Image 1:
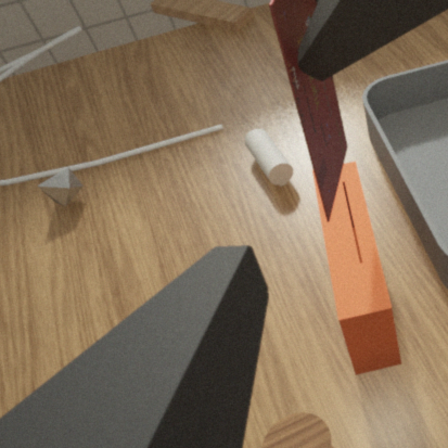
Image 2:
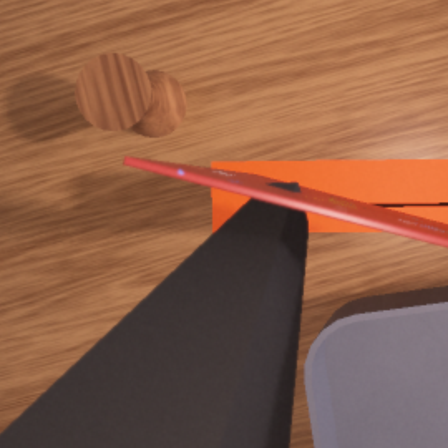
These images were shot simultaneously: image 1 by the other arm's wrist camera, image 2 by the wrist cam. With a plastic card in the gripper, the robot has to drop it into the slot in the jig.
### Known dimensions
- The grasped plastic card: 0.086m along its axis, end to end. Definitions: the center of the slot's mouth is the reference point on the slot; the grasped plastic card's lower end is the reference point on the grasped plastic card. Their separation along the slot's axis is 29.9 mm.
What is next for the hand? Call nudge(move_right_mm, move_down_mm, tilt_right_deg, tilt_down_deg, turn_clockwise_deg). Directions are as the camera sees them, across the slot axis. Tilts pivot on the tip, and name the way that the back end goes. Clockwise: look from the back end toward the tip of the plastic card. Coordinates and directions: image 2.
nudge(4.9, 2.0, -8, 0, -15)
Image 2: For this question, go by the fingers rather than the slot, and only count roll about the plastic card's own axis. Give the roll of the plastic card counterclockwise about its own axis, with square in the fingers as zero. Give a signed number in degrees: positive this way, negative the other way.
-17
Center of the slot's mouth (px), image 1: x=351, y=220
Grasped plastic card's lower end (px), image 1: x=338, y=181
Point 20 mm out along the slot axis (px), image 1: x=345, y=189
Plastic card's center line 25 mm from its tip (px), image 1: x=326, y=131
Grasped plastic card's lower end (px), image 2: x=357, y=202
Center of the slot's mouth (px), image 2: x=384, y=205
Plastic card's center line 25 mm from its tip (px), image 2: x=360, y=205
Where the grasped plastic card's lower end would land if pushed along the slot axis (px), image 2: x=368, y=198
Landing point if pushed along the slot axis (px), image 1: x=349, y=228
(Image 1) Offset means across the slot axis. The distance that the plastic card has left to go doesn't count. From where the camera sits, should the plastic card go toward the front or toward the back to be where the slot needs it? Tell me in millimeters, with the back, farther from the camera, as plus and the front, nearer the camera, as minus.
+4.9 mm
